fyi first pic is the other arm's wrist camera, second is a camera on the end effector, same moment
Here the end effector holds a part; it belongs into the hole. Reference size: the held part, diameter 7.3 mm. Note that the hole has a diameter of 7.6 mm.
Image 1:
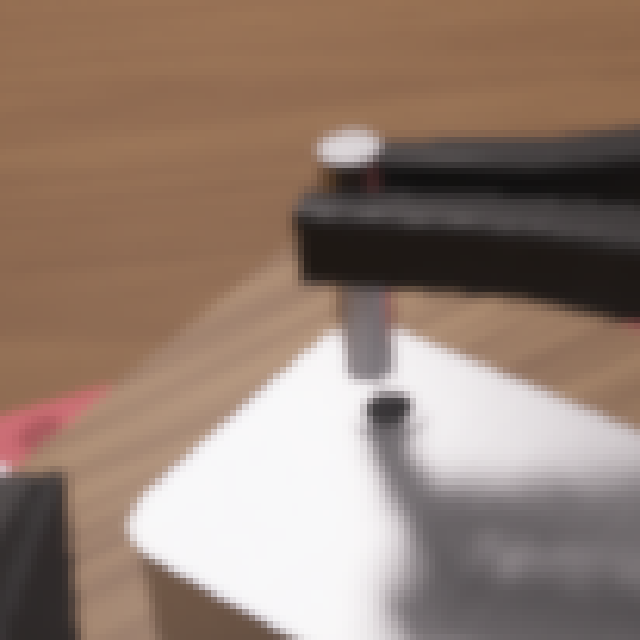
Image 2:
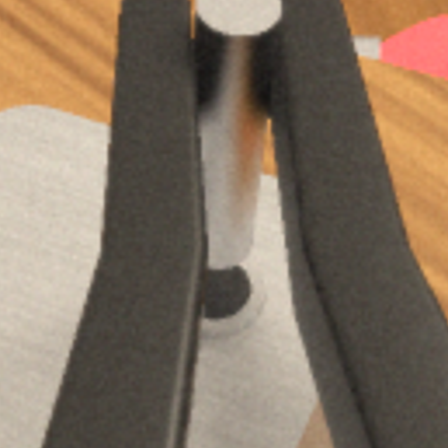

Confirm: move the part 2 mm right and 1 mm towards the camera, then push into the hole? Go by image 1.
No. Swing the part's upper end 5° towards the camera, pivoting on its bottom. Then make that move, and push it straight in.
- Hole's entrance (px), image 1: [388, 407]
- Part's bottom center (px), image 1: [370, 369]
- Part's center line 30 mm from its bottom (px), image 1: [351, 165]
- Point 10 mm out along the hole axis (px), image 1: [380, 346]
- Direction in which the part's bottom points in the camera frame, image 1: [0.07, 0.92, 0.38]
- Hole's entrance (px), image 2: [214, 288]
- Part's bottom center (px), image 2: [216, 239]
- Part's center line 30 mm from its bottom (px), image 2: [236, 26]
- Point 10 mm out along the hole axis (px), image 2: [210, 228]
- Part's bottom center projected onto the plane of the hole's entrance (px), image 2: [218, 272]
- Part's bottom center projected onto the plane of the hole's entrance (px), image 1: [374, 403]
